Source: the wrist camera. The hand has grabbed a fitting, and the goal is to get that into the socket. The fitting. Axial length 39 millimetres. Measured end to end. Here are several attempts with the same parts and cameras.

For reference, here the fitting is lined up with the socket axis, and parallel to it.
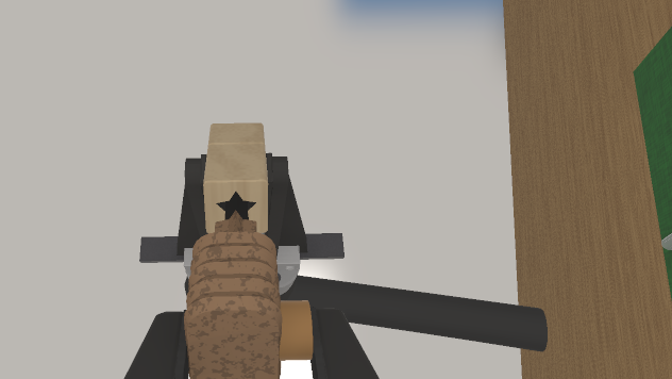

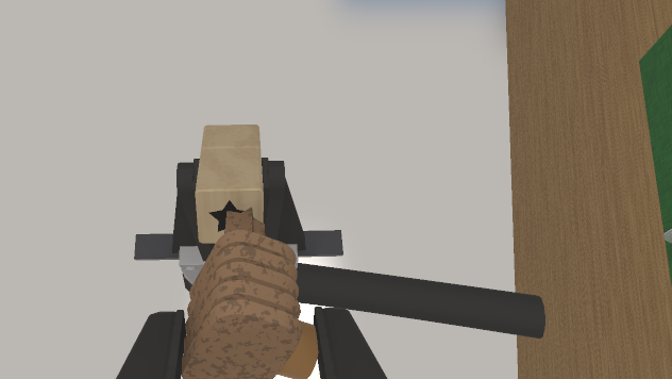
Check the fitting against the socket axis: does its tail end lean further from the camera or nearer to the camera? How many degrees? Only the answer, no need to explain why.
Further, 1.6 deg

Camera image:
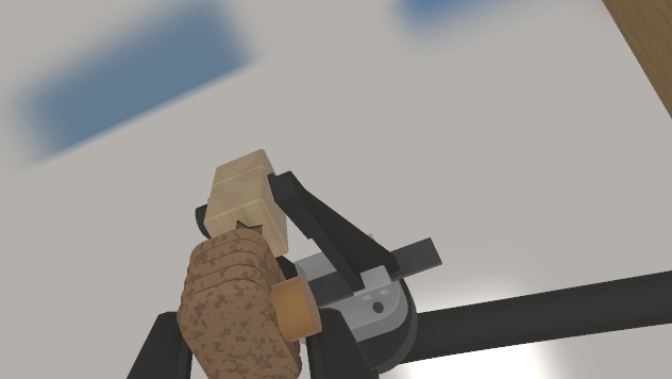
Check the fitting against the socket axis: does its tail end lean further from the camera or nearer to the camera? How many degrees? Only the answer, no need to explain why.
Nearer, 0.3 deg

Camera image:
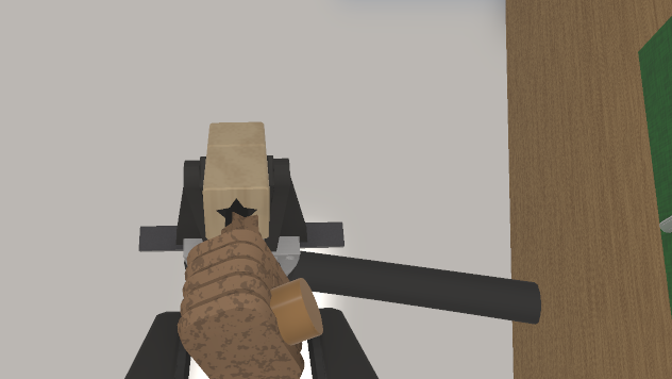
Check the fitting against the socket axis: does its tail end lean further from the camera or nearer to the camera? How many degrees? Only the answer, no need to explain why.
Nearer, 3.3 deg

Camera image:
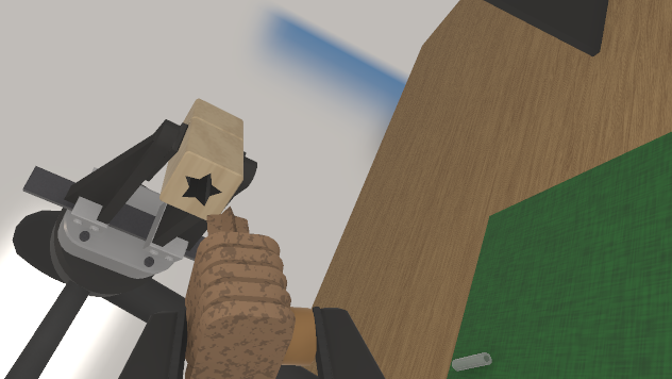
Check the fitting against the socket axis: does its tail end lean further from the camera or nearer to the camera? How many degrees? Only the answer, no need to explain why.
Further, 3.1 deg

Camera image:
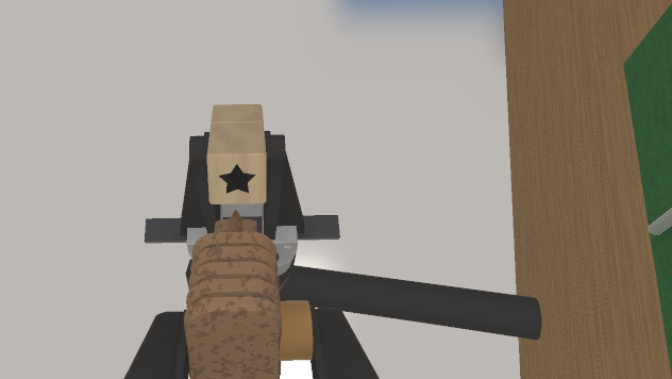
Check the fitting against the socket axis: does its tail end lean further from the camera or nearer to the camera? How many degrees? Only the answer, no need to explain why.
0.0 deg

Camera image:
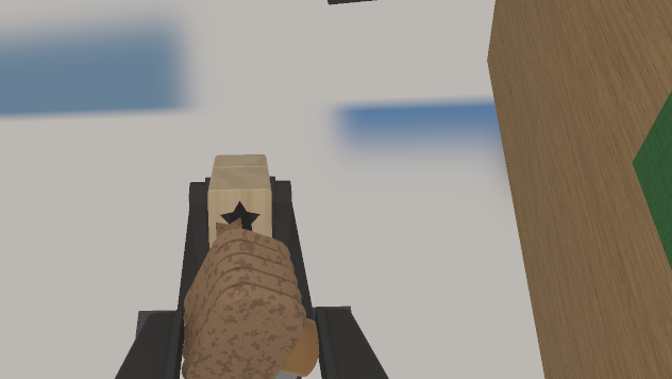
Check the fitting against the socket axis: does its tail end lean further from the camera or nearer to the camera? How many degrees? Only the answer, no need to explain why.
Further, 9.8 deg
